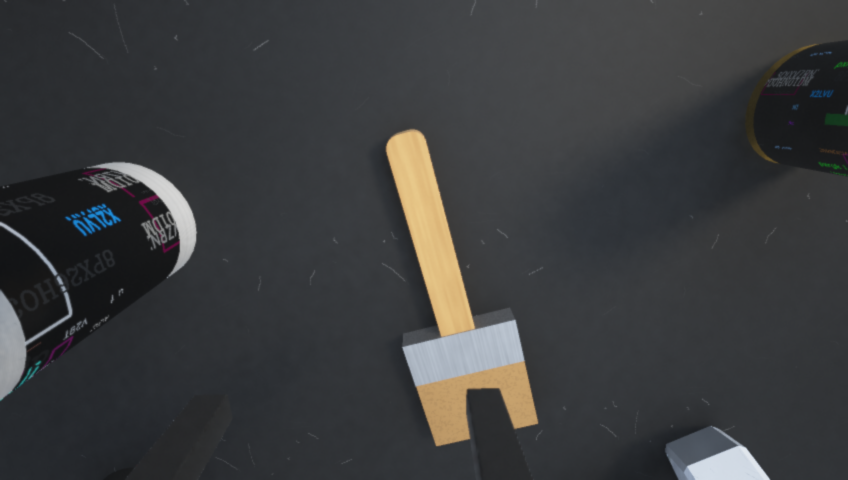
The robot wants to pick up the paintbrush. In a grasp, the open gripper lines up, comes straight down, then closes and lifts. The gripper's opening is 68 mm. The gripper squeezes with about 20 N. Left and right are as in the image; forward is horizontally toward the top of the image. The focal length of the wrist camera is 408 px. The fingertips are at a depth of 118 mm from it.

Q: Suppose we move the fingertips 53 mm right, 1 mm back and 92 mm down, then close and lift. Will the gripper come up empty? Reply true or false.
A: false
